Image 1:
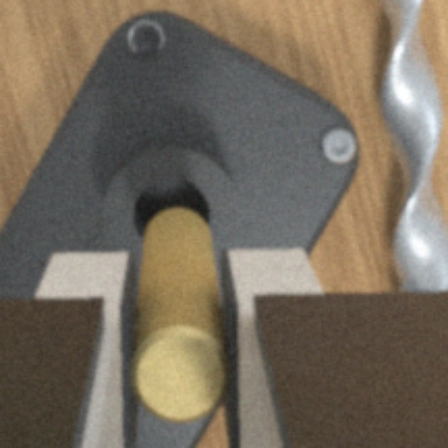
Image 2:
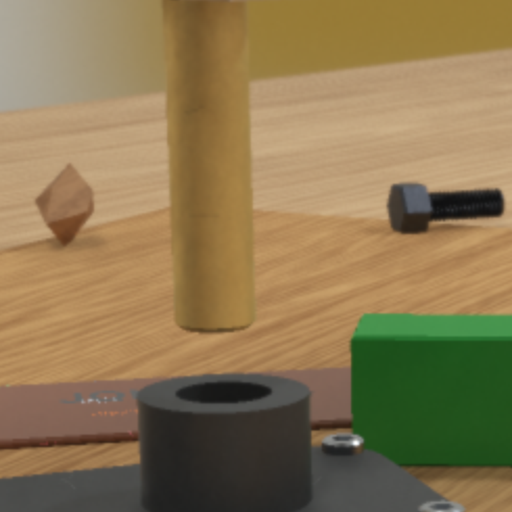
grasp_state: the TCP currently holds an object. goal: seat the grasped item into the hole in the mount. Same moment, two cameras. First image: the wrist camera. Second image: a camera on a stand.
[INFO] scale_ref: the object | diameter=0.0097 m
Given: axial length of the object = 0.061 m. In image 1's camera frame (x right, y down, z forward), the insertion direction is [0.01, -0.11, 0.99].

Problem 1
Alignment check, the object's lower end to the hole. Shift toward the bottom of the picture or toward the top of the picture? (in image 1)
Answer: up

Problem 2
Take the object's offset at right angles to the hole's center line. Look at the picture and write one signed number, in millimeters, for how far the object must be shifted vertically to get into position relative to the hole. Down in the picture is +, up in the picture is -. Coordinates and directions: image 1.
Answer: -1.9 mm

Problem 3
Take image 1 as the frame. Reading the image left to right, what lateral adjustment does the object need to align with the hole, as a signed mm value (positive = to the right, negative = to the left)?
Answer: -0.9 mm

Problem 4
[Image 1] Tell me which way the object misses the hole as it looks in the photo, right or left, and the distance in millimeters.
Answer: Right, 0.9 millimeters
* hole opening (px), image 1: (171, 215)
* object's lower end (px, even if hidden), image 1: (177, 240)
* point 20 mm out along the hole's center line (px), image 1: (171, 244)
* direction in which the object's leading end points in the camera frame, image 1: [0.01, -0.11, 0.99]
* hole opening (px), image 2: (223, 392)
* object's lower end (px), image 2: (215, 326)
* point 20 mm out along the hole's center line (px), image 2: (218, 229)
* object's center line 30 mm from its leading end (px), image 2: (207, 73)
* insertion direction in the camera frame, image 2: [-0.01, 0.97, 0.26]
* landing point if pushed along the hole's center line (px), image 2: (217, 396)
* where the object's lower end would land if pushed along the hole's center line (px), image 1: (177, 228)
